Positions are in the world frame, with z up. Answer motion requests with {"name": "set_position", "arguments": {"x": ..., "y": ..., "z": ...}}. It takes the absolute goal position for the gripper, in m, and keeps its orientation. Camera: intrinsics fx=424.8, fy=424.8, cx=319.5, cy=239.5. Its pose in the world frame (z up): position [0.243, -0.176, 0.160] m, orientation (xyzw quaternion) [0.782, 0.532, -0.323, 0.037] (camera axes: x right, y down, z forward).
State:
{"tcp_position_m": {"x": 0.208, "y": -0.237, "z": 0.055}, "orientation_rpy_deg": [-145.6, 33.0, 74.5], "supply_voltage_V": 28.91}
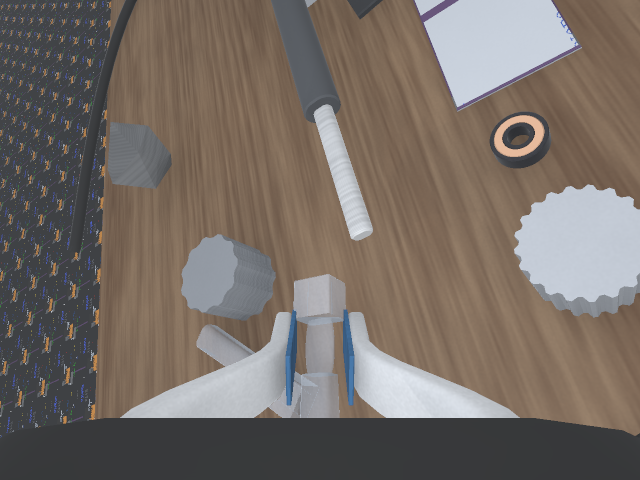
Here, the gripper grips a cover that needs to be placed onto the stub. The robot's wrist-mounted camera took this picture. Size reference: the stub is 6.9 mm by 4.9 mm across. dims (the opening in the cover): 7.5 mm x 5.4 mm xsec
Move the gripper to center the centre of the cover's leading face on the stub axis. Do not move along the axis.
{"name": "set_position", "arguments": {"x": 0.208, "y": -0.219, "z": 0.056}}
